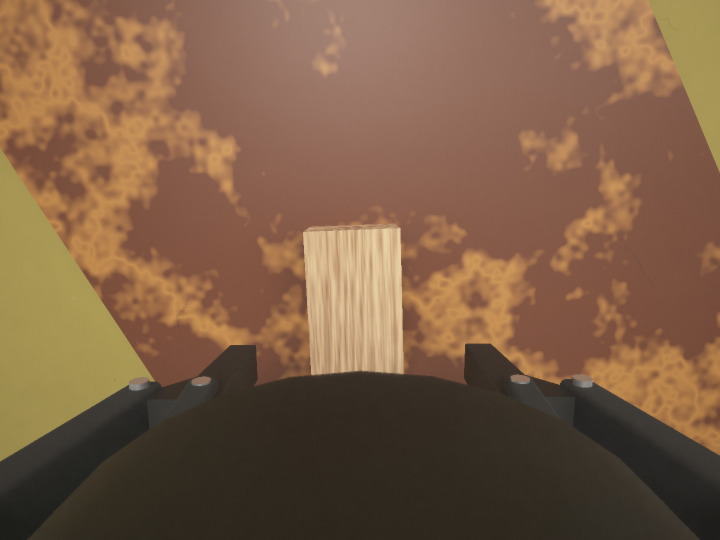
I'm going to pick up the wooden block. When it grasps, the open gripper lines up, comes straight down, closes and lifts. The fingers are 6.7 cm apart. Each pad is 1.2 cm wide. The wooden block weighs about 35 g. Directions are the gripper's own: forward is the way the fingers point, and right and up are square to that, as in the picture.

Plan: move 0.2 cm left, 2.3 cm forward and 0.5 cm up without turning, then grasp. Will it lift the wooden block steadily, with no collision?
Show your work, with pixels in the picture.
Open fingertips: (264, 326) and (445, 325)
Their height above the table: 1.9 cm
Way in: clear.
The fingers overlap it by 0.5 cm from their tips.
Width at the pads: 3.3 cm
Once gripped, the pads press on it head-on.
Weight: about 35 g
Center of mass: (356, 321), 0.0 cm horizontally from the middle of where it's gripped
The pads can hold that.
Answer: Yes
